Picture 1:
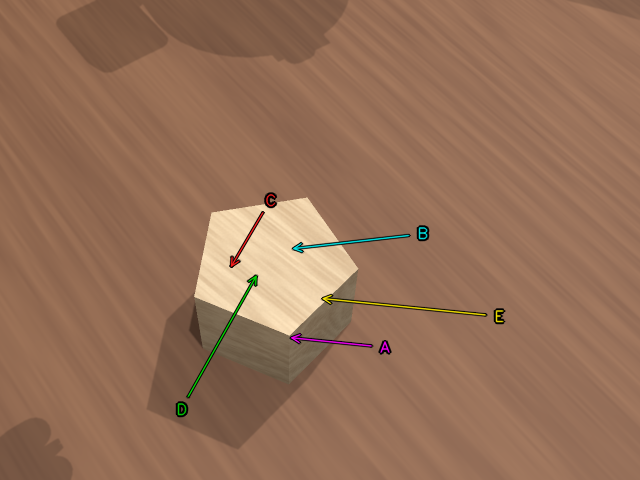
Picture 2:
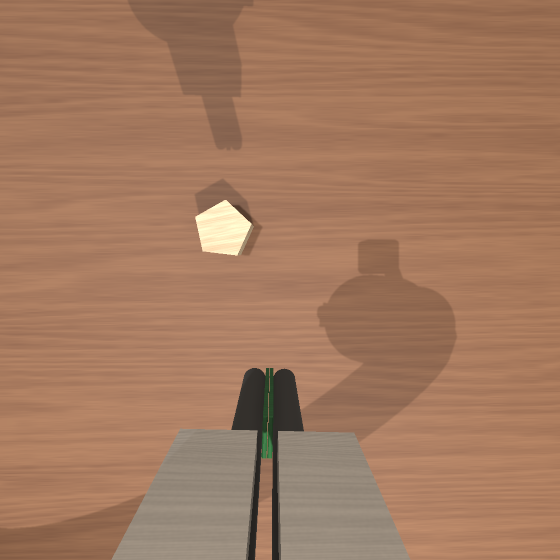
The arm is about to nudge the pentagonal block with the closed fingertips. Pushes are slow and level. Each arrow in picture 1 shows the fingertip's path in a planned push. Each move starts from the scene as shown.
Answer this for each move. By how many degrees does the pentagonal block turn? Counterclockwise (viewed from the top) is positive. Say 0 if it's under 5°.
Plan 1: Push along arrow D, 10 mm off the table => -45
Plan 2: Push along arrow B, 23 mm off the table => 12
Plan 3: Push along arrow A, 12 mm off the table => -19
